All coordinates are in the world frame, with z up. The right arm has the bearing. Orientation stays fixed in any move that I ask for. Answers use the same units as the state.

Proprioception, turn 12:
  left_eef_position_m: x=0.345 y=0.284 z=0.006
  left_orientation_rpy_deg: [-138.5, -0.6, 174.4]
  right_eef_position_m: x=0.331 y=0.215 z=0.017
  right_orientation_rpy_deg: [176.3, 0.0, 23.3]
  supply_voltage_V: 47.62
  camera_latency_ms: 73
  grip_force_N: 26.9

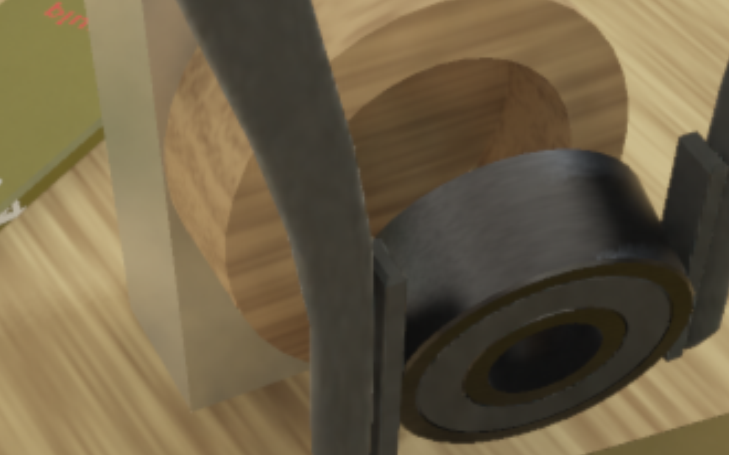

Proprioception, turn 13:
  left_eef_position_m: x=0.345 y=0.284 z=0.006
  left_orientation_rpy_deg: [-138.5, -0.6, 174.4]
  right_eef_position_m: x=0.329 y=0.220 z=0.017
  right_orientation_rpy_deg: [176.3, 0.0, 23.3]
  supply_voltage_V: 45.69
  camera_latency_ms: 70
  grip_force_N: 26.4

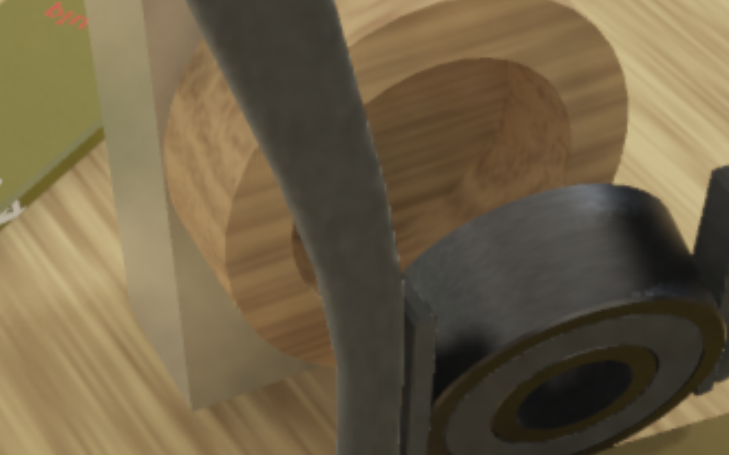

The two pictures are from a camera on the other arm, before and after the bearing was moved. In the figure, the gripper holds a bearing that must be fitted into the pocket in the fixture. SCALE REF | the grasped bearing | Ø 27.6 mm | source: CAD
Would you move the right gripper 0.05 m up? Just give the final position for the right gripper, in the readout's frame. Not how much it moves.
x=0.329 y=0.220 z=0.067
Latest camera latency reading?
70 ms
